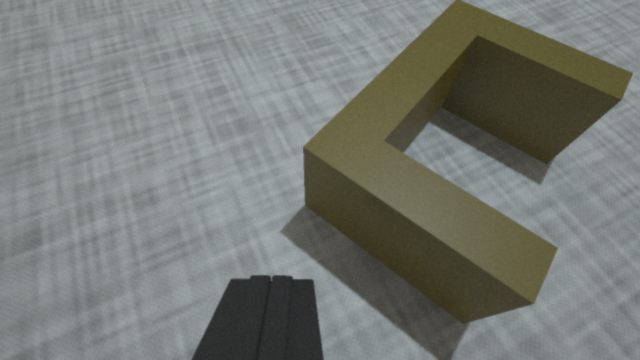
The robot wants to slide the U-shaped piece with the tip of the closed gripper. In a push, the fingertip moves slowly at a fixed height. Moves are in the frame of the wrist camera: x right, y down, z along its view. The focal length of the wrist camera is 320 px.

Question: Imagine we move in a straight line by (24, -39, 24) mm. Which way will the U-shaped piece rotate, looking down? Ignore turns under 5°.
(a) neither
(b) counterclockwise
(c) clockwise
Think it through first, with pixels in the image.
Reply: The push goes from (272, 301) to (353, 158).
In the image, it goes mostly up.
The center of mass is at (439, 131). Projected to the push's height, it's at (431, 147).
The push's line passes left of the center of mass.
Pushing up, left of the center of mass, turns it clockwise.
Answer: c
